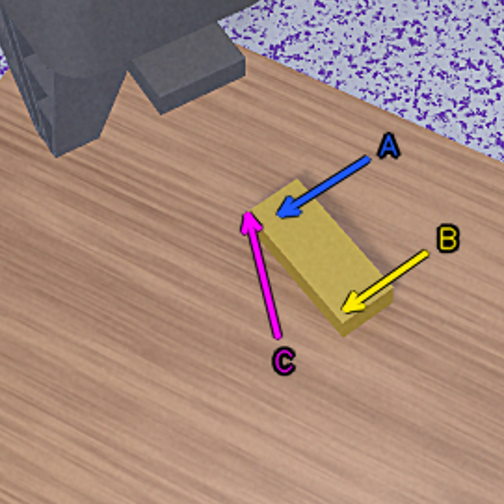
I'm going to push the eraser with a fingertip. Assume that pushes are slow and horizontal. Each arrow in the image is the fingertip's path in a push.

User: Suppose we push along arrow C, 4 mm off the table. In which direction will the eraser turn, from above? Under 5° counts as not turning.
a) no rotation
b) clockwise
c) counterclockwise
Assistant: b
